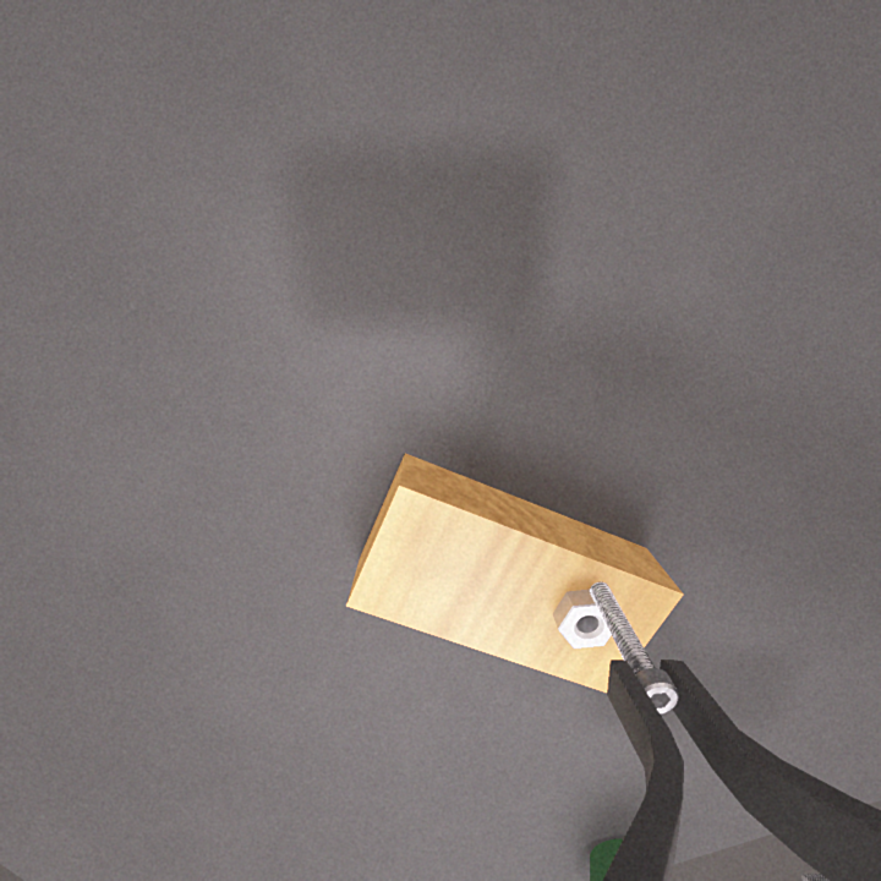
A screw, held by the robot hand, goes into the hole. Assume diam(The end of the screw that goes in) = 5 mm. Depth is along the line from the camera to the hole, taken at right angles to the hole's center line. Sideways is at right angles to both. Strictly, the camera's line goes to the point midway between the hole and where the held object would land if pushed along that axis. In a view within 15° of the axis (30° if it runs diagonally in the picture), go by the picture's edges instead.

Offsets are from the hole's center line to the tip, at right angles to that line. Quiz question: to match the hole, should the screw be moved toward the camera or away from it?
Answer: Away from it
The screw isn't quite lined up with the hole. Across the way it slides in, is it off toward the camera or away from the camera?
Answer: toward
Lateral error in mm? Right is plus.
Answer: 6.6 mm
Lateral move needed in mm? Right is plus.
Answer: -6.6 mm
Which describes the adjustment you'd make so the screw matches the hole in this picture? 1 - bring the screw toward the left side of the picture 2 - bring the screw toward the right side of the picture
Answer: 1
